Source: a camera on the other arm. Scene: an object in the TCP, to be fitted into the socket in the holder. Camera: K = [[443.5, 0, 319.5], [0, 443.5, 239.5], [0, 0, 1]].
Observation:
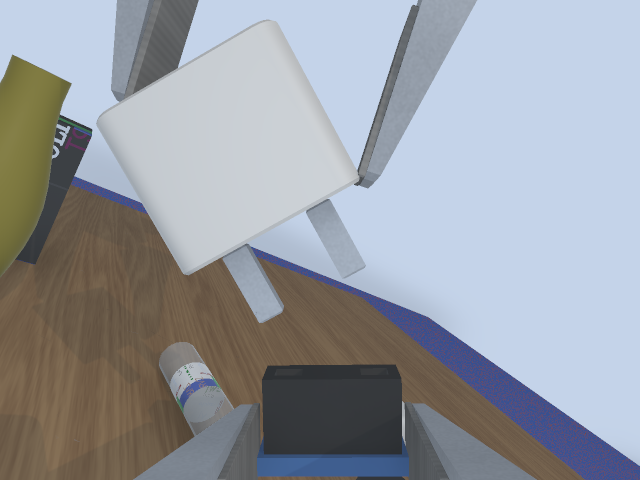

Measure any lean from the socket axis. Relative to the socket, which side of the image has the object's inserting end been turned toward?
Right
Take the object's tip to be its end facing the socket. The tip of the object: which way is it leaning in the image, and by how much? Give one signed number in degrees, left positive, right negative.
-27.9°
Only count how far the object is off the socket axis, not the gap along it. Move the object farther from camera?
Yes
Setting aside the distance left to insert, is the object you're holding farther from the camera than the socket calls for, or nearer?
Nearer
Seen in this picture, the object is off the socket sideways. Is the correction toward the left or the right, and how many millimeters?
Toward the right, 4.1 mm
